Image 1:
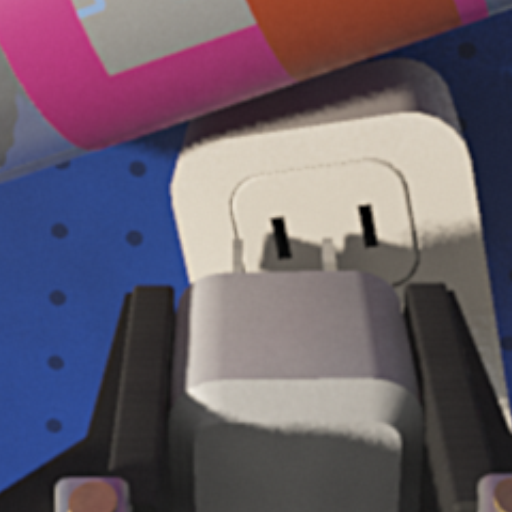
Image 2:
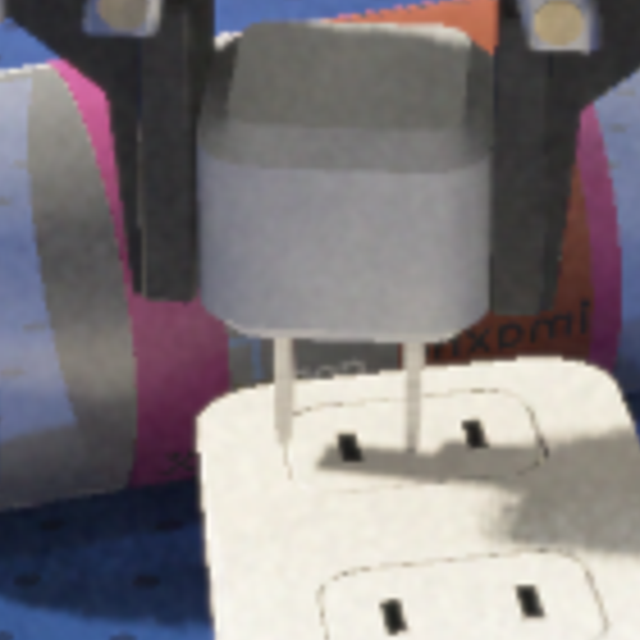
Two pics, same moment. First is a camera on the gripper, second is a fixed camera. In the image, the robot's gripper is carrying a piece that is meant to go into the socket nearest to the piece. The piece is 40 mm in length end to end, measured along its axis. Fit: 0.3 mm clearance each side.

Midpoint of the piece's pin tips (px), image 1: (282, 254)
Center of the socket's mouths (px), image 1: (324, 232)
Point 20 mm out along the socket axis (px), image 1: (325, 313)
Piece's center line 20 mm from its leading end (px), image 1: (288, 357)
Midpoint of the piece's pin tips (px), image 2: (349, 432)
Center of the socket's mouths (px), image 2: (412, 440)
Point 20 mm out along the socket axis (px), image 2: (401, 256)
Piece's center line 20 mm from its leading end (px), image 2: (349, 259)
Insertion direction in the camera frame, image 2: [0.04, 0.92, 0.40]
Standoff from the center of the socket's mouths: 2.2 mm
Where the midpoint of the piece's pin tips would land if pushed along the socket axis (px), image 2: (350, 452)
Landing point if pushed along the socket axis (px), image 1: (282, 246)

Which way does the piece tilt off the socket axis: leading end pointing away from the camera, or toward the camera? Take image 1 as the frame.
Toward

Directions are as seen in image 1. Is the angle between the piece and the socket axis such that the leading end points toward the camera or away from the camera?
Toward

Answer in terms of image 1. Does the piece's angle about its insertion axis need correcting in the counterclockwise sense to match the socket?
Yes.

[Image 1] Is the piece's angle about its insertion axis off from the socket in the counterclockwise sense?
No.

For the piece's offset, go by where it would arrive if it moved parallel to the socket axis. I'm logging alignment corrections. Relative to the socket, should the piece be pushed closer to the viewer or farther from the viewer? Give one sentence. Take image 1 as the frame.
It should be pushed closer to the viewer.

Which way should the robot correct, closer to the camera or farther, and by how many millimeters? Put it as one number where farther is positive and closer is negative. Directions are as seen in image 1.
-2.6 mm
